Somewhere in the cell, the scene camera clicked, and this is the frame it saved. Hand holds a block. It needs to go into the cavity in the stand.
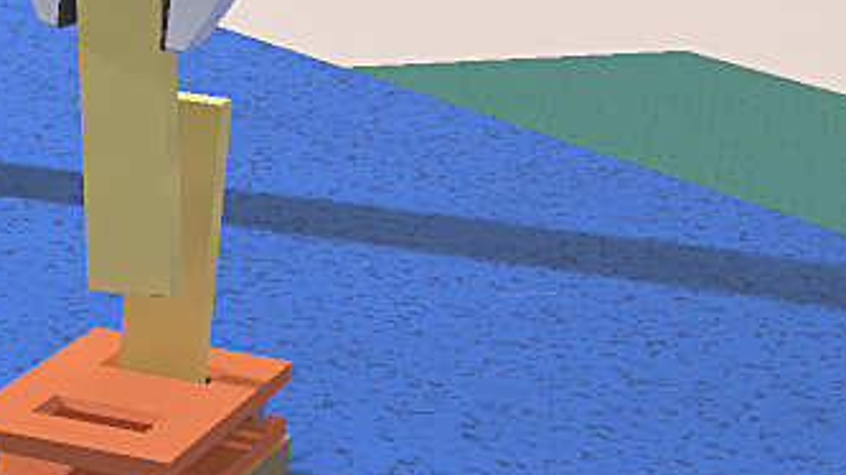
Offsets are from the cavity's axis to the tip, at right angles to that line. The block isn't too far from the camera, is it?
No, it isn't.
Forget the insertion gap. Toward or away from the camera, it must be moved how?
Away from the camera
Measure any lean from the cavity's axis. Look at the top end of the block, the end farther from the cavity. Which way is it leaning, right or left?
Left
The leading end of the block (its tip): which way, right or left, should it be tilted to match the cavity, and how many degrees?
Left, 6.6°
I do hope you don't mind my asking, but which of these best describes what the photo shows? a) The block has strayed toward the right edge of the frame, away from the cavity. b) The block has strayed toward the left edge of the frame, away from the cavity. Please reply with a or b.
a
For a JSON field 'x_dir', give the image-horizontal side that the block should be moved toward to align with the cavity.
left
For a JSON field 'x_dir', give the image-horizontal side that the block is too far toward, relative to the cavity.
right
